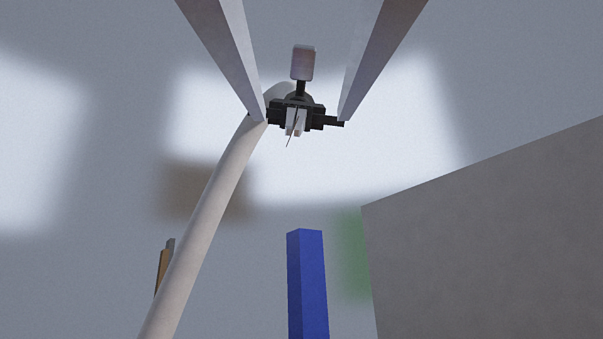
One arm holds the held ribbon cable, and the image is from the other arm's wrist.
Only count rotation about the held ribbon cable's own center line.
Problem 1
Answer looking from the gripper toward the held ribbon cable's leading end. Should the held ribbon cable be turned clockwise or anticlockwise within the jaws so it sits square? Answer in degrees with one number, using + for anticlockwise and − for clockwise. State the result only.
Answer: -16

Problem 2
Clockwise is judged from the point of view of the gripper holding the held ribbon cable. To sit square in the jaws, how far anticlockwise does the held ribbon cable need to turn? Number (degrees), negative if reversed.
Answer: -16
